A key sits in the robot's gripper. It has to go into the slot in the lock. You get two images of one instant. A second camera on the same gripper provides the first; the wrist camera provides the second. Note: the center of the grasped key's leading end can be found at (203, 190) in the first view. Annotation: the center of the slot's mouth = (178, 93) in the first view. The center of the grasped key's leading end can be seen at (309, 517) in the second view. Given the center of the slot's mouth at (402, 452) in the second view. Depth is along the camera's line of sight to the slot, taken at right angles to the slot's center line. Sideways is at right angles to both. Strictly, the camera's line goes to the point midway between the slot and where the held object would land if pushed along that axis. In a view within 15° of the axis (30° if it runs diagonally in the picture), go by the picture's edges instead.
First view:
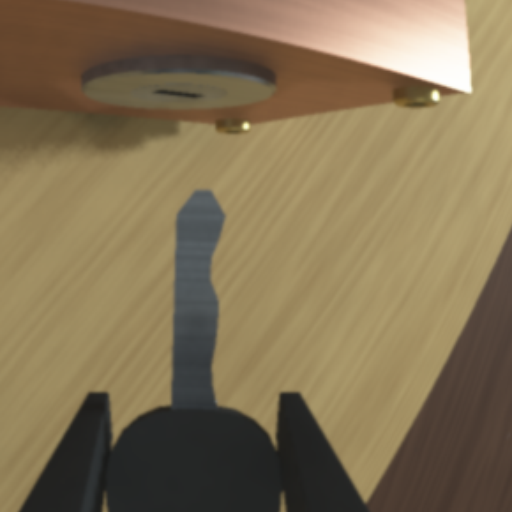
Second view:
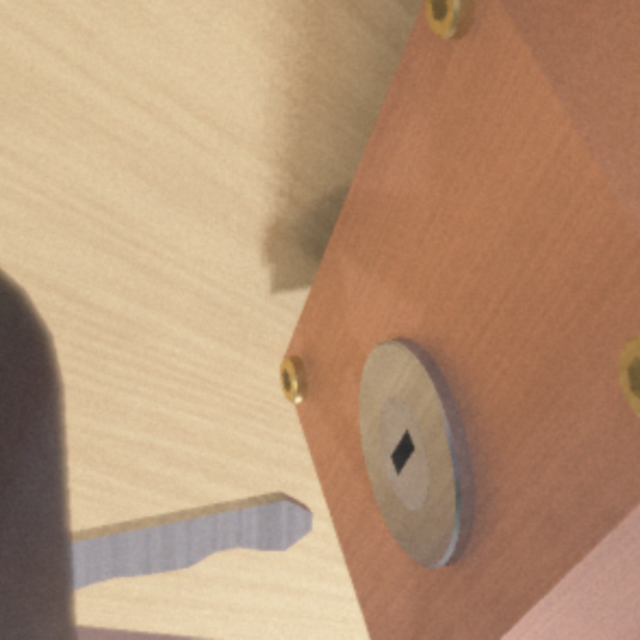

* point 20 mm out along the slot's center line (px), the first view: (178, 252)
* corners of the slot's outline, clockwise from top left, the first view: (150, 92), (160, 89), (206, 95), (195, 97)
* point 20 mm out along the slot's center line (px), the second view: (229, 487)
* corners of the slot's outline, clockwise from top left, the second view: (407, 427), (415, 448), (398, 476), (390, 456)
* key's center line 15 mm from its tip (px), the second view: (170, 545)
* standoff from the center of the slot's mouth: 12 mm
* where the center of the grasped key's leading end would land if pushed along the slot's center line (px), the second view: (416, 493)
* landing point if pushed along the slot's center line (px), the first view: (203, 88)
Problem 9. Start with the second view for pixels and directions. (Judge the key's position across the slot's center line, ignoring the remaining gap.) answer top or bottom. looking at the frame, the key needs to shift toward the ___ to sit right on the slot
top
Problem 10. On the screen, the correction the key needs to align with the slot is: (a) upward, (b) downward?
(a) upward
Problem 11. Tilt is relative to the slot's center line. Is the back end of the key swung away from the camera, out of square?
No
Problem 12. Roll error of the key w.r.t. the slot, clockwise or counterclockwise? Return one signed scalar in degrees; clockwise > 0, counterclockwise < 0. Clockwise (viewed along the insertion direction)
-35
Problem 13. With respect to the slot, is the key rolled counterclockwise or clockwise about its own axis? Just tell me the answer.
counterclockwise
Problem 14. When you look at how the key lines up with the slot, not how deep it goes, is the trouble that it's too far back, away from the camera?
No
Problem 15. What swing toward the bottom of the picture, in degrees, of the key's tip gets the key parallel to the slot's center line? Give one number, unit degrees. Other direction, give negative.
-1
